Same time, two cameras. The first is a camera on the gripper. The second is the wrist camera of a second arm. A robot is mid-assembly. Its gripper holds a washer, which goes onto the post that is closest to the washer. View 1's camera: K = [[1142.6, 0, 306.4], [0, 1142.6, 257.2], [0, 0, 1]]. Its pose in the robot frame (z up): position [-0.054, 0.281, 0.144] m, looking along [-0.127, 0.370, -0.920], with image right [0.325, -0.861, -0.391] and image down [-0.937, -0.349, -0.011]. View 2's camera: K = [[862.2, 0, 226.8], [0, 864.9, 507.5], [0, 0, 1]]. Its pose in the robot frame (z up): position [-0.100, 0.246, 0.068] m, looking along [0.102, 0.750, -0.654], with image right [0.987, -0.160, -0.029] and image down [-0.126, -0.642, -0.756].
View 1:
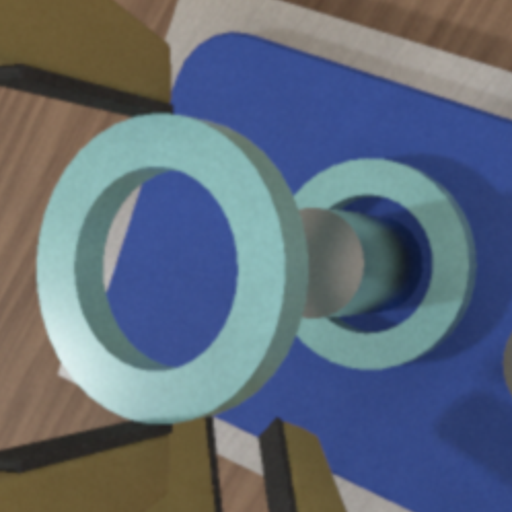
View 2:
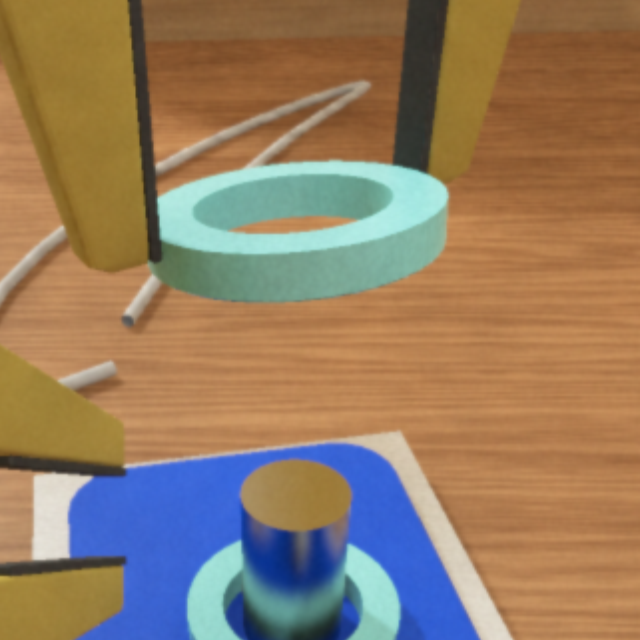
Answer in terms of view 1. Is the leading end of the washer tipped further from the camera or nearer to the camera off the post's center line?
Nearer
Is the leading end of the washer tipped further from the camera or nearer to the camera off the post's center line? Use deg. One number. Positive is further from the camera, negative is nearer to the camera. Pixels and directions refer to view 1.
-7.0
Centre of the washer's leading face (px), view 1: (180,268)
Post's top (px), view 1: (311,263)
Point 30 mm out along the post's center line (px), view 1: (220,261)
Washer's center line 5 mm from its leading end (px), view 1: (154,268)
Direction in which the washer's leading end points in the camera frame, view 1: [0.50, 0.00, 0.87]
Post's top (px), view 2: (295,493)
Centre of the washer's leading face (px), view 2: (294,246)
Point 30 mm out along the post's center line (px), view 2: (301,315)
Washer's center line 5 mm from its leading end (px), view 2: (291,205)
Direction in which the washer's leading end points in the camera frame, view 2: [0.10, 0.82, 0.57]
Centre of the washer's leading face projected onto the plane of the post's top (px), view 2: (288,493)
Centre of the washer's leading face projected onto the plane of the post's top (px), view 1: (307,269)
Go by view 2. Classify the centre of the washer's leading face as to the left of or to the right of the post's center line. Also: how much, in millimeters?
Left, 1.1 mm
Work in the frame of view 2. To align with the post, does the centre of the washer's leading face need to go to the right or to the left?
Right
